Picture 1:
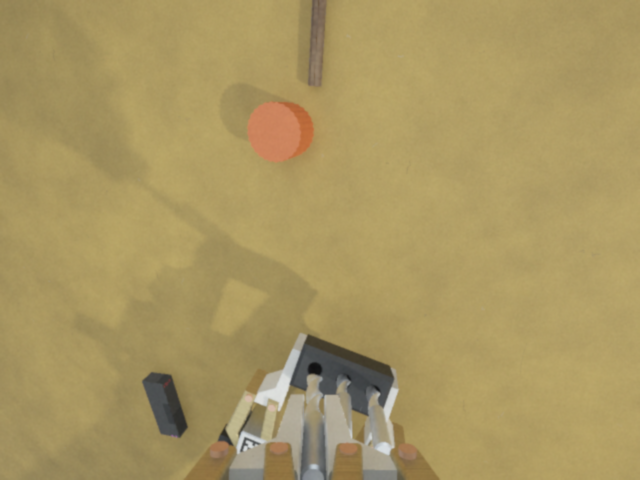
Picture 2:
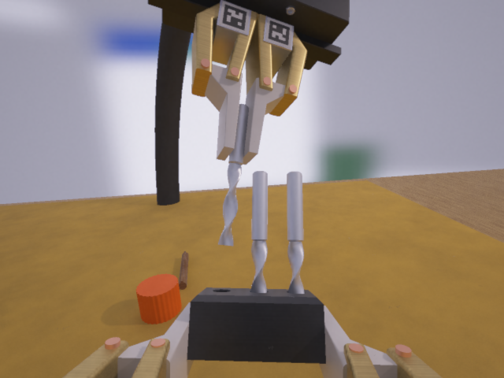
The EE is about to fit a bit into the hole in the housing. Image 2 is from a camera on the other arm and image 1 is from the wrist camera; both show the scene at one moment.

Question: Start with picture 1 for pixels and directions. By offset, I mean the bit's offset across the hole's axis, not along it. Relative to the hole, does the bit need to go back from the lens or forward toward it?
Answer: Back from the lens, 3.4 mm.
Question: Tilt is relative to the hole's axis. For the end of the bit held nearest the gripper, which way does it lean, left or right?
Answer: right
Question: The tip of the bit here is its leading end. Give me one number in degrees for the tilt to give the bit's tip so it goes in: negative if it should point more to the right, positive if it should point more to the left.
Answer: -5°
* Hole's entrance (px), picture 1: (314, 369)
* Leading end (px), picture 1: (314, 378)
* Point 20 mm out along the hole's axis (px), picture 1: (311, 383)
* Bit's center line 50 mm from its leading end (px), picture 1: (313, 431)
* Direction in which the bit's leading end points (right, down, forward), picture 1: [-0.01, 0.02, 1.00]
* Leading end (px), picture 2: (225, 245)
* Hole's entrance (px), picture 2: (221, 290)
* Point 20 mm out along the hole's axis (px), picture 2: (223, 246)
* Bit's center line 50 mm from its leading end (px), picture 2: (237, 149)
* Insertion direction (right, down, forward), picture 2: [-0.02, 0.98, -0.21]
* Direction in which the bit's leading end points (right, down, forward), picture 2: [-0.10, 0.97, -0.23]
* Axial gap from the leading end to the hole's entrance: 20.4 mm
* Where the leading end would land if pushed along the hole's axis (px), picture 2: (224, 289)
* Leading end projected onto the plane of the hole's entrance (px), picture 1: (318, 364)
